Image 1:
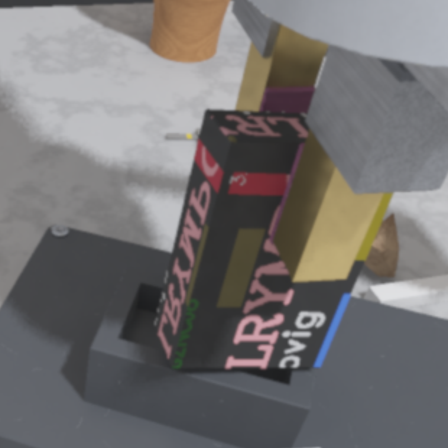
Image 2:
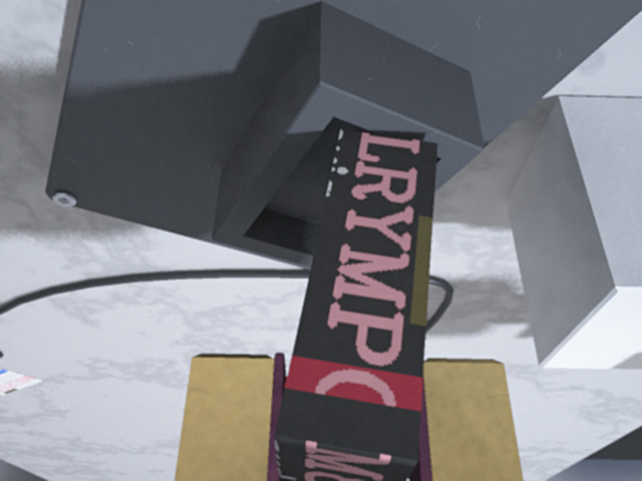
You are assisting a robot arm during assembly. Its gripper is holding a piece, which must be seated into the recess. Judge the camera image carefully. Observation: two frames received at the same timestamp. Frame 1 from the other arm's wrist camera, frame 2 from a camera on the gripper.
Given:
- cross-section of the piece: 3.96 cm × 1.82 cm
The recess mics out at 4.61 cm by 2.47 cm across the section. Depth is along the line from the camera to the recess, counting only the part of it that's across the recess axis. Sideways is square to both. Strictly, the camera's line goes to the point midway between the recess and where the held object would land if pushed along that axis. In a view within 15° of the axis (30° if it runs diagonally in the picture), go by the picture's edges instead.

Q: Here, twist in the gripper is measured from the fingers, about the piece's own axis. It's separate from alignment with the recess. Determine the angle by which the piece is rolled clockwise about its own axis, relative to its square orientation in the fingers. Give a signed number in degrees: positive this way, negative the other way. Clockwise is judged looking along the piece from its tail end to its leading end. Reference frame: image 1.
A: 0.4
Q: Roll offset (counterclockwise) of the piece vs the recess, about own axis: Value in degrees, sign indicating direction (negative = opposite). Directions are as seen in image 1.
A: 26.4
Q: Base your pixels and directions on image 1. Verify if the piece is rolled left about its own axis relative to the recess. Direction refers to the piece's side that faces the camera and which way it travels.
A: No
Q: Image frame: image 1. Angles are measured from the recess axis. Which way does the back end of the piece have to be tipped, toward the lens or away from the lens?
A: Toward the lens
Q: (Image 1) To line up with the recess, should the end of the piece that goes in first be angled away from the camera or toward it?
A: away
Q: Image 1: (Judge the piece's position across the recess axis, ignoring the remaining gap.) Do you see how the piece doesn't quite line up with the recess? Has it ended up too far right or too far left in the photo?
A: It's ended up too far right.
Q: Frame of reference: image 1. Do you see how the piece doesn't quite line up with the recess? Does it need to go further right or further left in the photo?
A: It needs to go further left.
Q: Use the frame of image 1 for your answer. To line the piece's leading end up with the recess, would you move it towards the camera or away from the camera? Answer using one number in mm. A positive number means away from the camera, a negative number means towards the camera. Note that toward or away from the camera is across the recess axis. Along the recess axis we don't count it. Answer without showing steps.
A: 6.9
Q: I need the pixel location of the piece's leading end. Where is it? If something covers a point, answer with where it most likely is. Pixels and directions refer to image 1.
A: (235, 347)
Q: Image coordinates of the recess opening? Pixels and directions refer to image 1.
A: (210, 330)
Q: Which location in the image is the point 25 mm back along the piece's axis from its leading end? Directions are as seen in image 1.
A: (261, 264)
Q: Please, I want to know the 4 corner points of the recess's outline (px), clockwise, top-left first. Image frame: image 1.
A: (140, 282), (301, 323), (289, 385), (117, 338)
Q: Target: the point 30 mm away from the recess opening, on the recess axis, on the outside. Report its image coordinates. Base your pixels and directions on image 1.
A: (235, 243)
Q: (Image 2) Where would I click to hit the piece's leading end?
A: (377, 204)
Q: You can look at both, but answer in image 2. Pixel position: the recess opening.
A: (332, 201)
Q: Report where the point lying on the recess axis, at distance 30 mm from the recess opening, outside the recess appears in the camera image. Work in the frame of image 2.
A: (332, 326)
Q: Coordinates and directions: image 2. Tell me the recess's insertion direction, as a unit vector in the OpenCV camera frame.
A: [0.01, -0.84, 0.54]
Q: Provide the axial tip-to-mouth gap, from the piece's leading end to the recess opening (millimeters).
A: 3.1
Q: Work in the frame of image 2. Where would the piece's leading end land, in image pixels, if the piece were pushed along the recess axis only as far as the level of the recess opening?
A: (377, 192)
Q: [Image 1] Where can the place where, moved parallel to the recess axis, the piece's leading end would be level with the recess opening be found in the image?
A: (232, 355)
